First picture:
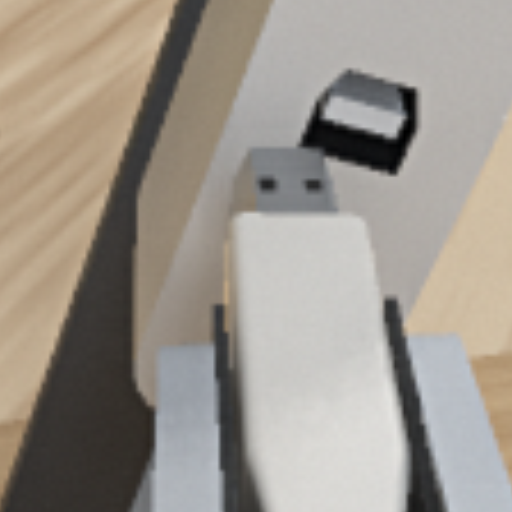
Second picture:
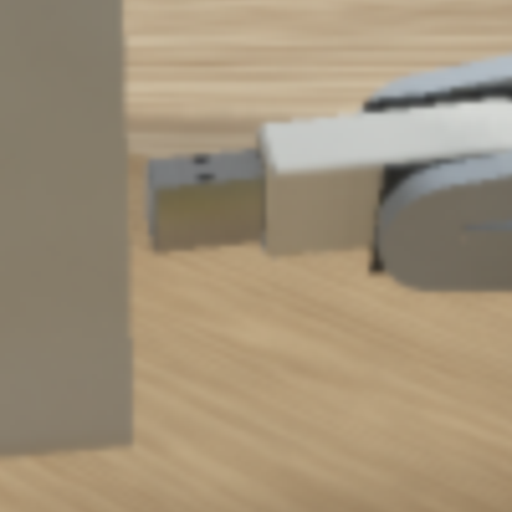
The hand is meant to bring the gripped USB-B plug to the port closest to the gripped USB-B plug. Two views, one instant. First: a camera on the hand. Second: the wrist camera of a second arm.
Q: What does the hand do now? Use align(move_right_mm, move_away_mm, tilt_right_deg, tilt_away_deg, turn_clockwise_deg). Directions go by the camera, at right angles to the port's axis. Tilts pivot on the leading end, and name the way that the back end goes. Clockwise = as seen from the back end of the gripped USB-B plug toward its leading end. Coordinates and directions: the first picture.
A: align(7.4, -2.9, 0, 0, 16)
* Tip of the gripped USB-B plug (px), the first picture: (282, 185)
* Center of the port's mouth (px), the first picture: (364, 121)
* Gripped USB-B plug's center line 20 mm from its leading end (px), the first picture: (300, 339)
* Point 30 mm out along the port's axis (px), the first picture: (414, 354)
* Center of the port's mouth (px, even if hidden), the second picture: (118, 136)
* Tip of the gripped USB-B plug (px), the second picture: (149, 203)
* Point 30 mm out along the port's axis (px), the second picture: (397, 106)
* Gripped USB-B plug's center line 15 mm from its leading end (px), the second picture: (289, 189)
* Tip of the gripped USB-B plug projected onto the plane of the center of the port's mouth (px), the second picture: (123, 206)
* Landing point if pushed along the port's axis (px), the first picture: (280, 167)
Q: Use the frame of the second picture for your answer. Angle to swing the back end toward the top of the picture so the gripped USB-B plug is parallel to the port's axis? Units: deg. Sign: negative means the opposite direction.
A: 0
